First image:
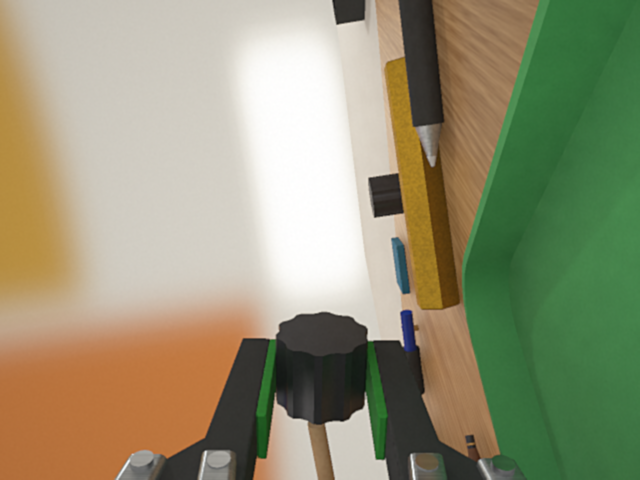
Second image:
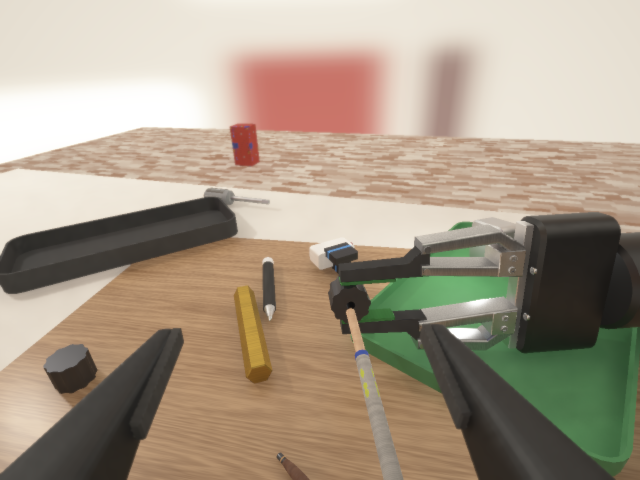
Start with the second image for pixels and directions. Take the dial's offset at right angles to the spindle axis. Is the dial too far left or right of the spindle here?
right

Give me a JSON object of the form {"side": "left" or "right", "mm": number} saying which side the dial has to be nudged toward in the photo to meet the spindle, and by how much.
{"side": "left", "mm": 1}

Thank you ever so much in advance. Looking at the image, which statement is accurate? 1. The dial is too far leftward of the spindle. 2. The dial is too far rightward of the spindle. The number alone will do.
2

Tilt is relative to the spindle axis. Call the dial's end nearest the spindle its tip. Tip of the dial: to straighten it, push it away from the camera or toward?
Away

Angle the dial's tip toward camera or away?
away

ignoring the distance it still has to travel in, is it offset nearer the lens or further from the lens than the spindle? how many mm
further from the lens, 4 mm
